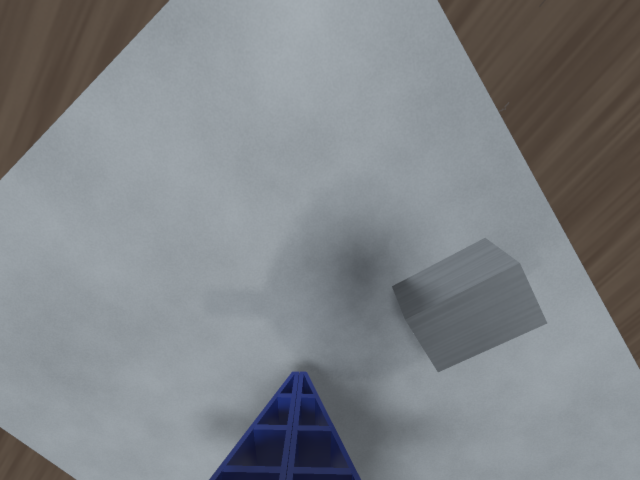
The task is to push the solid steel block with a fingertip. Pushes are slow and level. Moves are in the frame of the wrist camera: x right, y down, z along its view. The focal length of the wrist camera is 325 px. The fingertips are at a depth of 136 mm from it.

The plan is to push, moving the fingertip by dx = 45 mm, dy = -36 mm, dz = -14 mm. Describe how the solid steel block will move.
It slides, and turns clockwise by about 20° (seen from above).

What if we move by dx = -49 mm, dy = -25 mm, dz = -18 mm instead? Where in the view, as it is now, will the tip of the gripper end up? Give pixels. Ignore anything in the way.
(163, 335)

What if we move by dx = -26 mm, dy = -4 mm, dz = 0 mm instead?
(237, 373)

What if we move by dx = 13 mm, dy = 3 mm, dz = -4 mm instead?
(331, 394)

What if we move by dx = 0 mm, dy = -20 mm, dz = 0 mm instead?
(299, 334)
